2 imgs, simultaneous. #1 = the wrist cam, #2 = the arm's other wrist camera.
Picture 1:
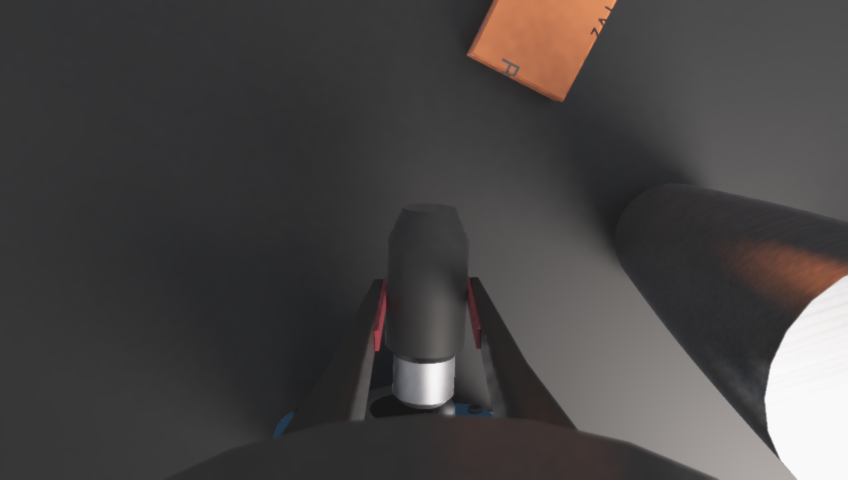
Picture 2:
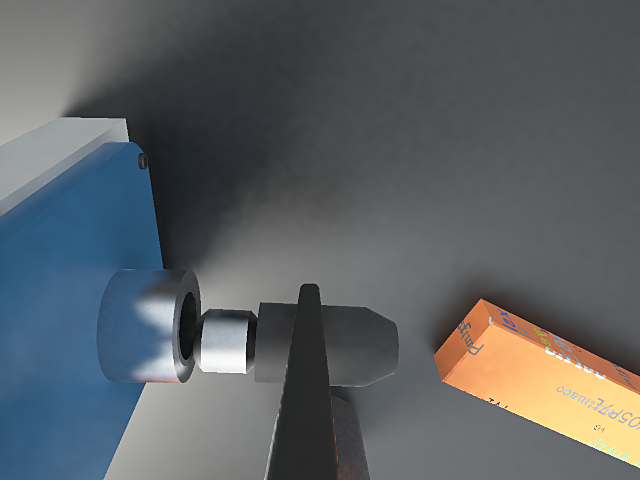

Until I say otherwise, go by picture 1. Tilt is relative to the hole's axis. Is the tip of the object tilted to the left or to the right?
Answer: The tip is tilted to the left.

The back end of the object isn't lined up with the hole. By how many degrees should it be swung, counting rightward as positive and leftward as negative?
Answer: -3°

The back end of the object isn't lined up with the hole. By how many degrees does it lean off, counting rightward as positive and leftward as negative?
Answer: +3°

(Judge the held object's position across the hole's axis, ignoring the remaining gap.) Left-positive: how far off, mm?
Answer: -5.0 mm

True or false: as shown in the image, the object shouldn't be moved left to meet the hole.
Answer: False

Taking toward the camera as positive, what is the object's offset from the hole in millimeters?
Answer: -1.2 mm

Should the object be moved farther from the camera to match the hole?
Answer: No
